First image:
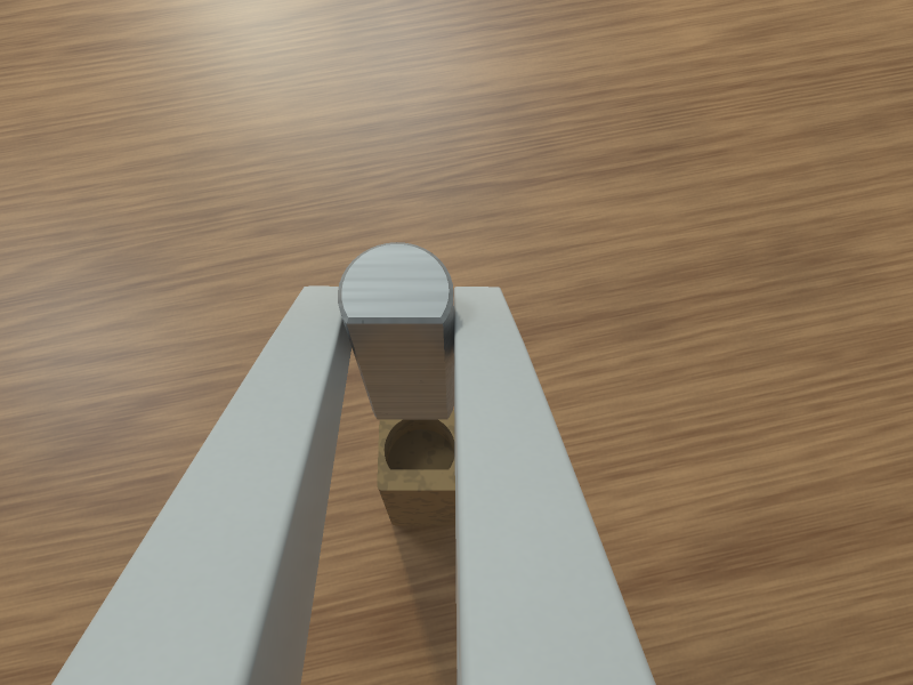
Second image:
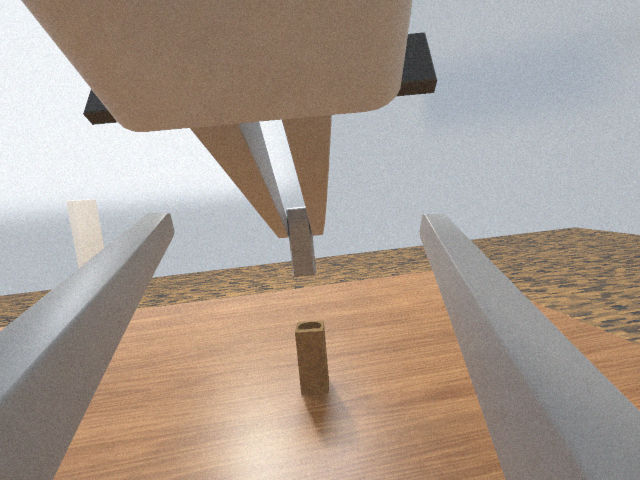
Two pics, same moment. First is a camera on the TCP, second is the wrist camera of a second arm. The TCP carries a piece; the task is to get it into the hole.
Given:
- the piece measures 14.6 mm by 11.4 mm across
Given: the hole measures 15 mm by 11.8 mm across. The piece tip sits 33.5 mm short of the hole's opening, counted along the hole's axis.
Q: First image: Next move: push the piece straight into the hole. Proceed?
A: Yes. It's lined up and straight, so push it straight in.
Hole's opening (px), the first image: (419, 449)
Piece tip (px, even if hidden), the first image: (413, 397)
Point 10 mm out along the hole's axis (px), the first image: (418, 436)
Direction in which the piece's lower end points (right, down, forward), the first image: [0.01, 0.38, 0.93]
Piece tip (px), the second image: (304, 274)
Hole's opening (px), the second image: (309, 326)
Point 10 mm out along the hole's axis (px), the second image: (308, 311)
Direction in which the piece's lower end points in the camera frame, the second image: [0.10, 0.98, 0.15]
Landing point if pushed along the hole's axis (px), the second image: (309, 326)
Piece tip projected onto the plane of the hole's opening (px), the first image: (419, 448)

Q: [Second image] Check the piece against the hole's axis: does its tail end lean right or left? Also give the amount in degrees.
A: Left, 1°

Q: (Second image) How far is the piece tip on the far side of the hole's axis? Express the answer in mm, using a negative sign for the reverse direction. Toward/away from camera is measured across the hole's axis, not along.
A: +0.2
